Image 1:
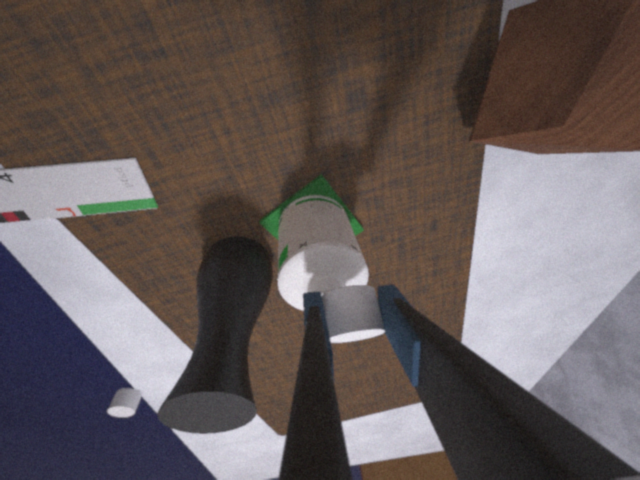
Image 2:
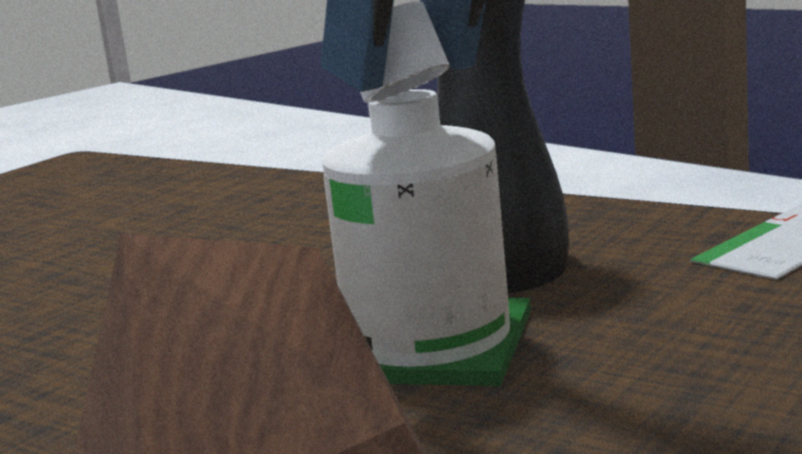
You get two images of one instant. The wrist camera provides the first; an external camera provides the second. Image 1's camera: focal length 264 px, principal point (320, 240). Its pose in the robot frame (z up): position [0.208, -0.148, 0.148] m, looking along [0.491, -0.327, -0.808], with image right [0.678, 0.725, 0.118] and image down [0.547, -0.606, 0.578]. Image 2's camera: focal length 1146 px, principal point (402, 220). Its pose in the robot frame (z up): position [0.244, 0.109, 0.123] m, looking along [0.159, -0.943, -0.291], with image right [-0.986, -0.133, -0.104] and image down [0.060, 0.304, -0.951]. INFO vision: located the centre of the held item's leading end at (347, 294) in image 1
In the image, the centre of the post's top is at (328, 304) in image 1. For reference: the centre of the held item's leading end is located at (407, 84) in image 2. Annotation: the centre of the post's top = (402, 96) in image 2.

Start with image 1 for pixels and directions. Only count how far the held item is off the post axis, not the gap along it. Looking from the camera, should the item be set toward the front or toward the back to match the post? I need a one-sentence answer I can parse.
It should be set toward the back.
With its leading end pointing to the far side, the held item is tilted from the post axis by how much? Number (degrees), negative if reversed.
-25
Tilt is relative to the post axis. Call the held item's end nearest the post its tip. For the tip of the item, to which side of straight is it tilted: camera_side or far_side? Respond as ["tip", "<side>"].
["tip", "camera_side"]
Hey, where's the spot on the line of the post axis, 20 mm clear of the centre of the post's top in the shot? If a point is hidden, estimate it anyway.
(334, 339)
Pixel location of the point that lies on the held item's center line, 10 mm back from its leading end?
(351, 316)
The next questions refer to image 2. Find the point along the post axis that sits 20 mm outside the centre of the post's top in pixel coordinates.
(394, 26)
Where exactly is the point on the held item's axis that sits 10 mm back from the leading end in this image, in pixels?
(392, 50)
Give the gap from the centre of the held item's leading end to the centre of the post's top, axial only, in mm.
6.0
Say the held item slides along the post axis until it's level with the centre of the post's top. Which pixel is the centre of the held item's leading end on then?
(409, 106)
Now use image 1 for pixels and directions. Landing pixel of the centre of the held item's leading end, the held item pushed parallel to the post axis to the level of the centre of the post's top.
(344, 285)
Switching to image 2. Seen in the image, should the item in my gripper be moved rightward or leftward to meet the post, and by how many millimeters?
Leftward, 1.7 mm
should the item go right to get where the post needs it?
no
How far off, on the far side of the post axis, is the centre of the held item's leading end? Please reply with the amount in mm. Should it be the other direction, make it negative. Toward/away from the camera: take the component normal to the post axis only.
-14.7
